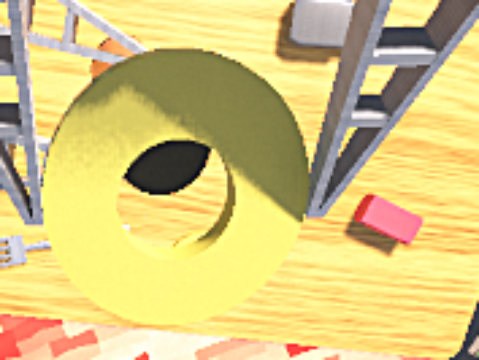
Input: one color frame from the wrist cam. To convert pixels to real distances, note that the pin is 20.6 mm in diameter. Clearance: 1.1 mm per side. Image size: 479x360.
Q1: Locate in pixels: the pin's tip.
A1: (162, 144)

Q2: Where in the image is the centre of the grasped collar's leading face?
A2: (170, 192)

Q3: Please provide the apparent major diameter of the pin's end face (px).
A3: 107 px

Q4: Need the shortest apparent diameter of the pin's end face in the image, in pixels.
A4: 98 px

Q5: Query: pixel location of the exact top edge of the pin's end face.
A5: (164, 89)

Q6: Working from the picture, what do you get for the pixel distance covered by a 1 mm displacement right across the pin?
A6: 4.8

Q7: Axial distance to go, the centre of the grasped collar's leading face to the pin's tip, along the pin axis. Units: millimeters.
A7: Can't tell exactly from nearly end-on: about 2 to 19 mm. A look from the side would settle it.

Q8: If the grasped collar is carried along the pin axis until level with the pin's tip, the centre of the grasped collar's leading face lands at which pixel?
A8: (164, 178)

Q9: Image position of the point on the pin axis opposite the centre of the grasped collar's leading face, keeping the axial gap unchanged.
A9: (169, 156)

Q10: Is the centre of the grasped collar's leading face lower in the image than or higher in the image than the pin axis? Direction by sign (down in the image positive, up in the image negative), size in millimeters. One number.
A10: +7

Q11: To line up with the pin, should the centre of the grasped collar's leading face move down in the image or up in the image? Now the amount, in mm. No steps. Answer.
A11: up, 7 mm

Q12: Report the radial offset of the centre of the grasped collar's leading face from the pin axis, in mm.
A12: 7 mm
